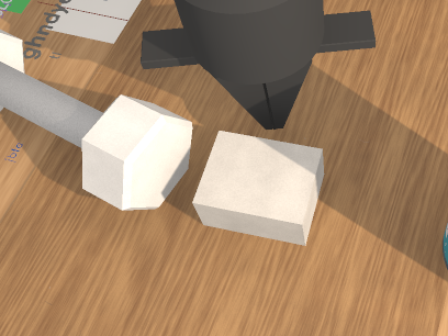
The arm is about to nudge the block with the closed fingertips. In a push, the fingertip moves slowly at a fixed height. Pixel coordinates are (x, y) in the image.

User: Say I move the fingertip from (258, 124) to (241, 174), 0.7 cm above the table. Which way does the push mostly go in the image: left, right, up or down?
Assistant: down

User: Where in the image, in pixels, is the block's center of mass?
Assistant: (261, 187)

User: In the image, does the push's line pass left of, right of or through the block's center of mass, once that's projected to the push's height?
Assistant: Left of it

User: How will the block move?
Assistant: It slides, and turns counterclockwise by about 25° (seen from above).
